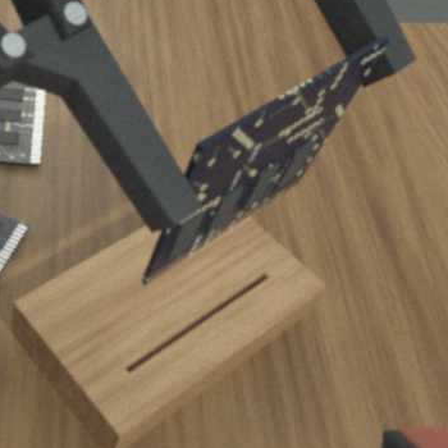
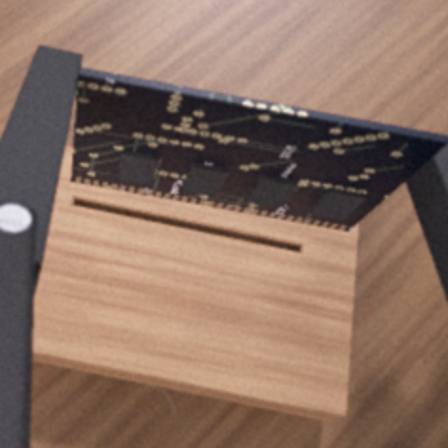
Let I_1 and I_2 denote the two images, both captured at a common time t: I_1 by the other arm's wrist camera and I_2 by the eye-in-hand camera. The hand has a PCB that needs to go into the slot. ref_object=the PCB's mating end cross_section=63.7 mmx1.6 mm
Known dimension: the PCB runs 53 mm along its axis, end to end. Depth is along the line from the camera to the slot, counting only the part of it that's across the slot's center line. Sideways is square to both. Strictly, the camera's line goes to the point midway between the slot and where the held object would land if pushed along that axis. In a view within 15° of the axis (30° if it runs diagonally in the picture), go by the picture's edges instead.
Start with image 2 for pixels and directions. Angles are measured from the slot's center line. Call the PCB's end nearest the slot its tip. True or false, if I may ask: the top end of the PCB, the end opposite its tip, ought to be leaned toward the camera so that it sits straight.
True

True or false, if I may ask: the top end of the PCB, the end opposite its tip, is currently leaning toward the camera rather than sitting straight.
False

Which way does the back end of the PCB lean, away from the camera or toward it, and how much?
Away from the camera, 2 degrees.

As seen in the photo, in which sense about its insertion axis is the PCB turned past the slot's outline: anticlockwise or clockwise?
anticlockwise

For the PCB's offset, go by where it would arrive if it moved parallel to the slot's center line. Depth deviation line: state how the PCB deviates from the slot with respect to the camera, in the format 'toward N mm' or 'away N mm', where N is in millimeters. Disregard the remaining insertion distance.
toward 5.6 mm

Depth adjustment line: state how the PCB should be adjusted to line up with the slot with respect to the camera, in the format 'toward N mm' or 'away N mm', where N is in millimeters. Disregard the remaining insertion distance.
away 5.6 mm
